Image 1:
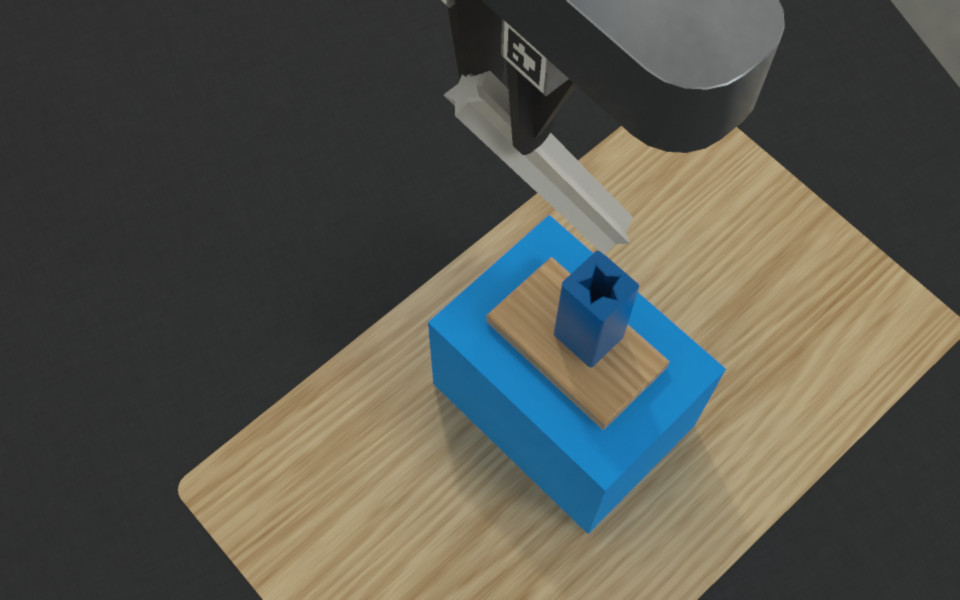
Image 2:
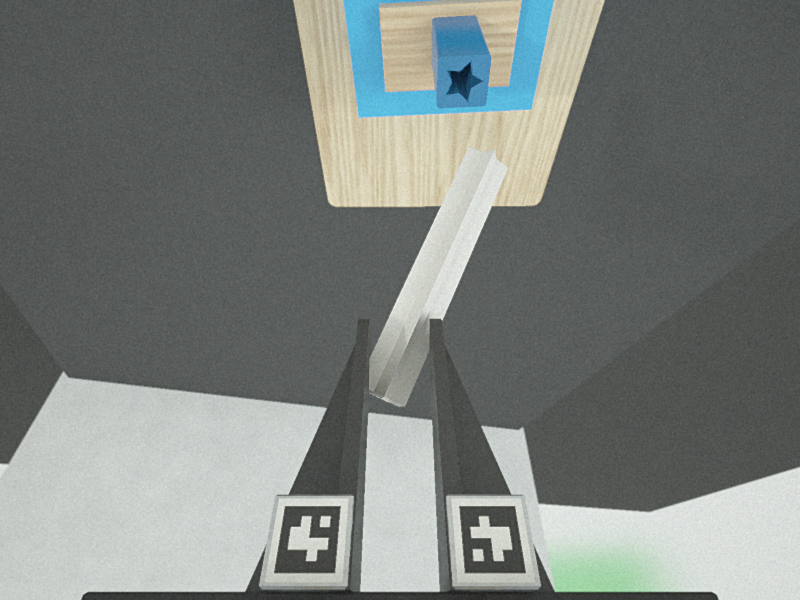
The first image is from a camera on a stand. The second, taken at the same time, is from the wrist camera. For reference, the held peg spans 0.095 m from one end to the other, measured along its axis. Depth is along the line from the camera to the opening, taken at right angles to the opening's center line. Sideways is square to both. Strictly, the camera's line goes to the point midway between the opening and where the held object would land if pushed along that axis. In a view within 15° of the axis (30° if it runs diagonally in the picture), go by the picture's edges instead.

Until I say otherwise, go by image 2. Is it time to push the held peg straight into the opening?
No. Tilt the held peg's back end 31° right and 14° to the near side, pivoting on its tip. Move the held peg 2.2 mm left and 5.7 mm to the near side. Then push it straight in.
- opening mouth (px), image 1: [600, 284]
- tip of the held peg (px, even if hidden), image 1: [614, 234]
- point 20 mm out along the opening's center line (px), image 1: [605, 262]
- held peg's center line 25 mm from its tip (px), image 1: [580, 200]
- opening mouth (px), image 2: [462, 82]
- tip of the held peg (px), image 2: [486, 159]
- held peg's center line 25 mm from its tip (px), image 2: [461, 214]
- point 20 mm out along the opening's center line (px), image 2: [467, 103]
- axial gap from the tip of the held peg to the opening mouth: 54.8 mm
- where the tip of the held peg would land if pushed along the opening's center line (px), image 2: [470, 93]
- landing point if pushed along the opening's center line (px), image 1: [599, 298]
